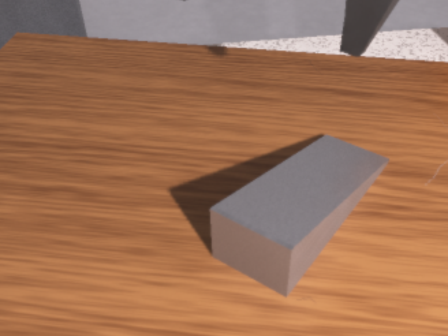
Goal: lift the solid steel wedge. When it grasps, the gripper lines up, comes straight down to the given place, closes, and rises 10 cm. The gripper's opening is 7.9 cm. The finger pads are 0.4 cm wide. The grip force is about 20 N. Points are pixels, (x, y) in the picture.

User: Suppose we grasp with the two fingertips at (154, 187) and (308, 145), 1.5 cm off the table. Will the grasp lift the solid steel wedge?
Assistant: No
